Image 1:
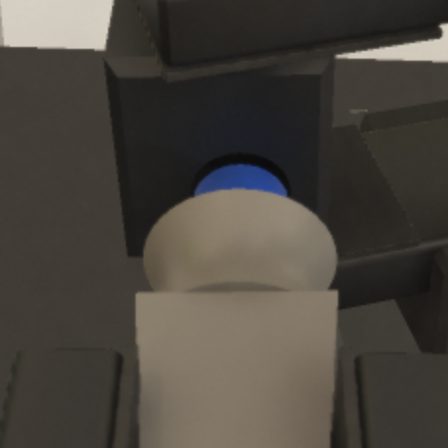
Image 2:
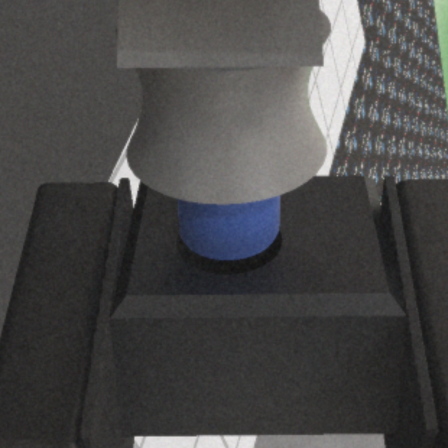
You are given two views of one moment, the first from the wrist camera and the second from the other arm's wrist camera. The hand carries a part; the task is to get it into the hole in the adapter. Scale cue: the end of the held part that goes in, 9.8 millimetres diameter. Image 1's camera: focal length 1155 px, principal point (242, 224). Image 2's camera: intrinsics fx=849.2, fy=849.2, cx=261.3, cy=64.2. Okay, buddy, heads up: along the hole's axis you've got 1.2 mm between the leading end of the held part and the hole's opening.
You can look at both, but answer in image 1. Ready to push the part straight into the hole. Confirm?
Yes. It's lined up and straight, so slide it straight in.
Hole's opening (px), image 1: (240, 192)
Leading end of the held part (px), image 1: (240, 199)
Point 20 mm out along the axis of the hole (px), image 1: (239, 332)
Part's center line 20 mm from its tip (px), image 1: (238, 342)
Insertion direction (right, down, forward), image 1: [0.01, -0.66, 0.75]
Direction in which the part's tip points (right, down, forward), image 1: [0.01, -0.66, 0.75]
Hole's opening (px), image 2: (229, 240)
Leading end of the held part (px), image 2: (229, 230)
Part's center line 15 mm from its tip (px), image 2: (225, 93)
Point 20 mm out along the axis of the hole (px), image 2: (224, 54)
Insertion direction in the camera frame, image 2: [0.00, 0.91, 0.42]
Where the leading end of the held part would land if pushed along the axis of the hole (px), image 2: (229, 240)
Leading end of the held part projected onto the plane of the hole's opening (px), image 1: (240, 192)
